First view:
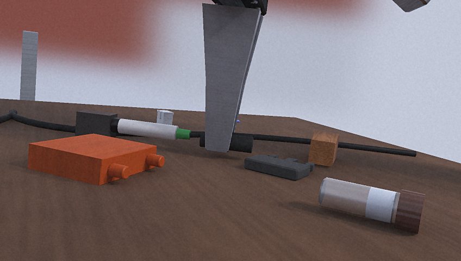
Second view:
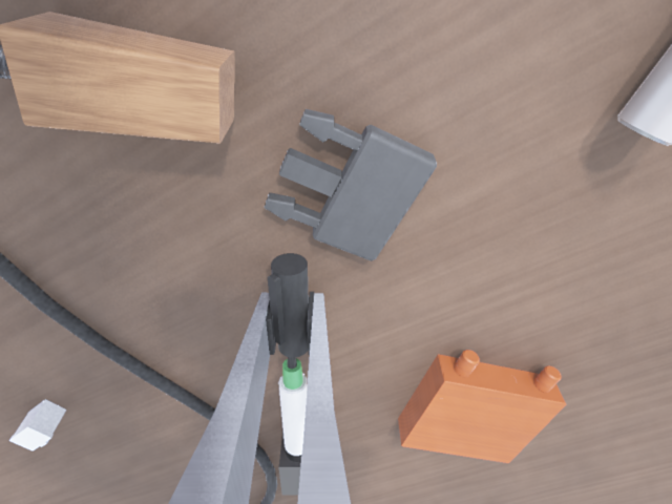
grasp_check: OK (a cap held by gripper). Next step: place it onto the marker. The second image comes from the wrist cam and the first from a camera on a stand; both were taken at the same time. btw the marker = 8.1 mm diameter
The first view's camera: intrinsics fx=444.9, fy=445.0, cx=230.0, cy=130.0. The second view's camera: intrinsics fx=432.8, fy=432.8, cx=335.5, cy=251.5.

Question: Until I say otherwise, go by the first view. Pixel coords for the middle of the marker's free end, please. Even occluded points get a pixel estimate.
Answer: (198, 136)

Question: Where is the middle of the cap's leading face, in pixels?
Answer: (201, 138)

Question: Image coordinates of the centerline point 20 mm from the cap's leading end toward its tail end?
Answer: (226, 142)

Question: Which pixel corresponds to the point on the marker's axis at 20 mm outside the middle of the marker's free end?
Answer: (223, 139)

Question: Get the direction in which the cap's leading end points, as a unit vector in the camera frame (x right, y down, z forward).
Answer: [-0.99, -0.12, 0.11]

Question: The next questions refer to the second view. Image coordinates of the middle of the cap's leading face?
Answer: (294, 345)

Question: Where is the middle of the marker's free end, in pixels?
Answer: (291, 353)

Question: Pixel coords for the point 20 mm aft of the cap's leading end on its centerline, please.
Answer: (291, 308)

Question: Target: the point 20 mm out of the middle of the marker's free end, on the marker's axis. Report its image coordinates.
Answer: (288, 316)

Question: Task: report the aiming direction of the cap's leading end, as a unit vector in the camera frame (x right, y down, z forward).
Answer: [-0.02, 0.80, 0.59]

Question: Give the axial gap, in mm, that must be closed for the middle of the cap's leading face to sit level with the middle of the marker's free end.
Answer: 2.4 mm

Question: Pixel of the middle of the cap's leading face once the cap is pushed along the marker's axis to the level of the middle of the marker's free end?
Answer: (294, 350)

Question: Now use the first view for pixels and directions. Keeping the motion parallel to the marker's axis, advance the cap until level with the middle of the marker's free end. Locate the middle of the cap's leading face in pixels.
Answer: (198, 138)

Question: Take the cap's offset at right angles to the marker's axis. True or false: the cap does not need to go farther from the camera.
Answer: False
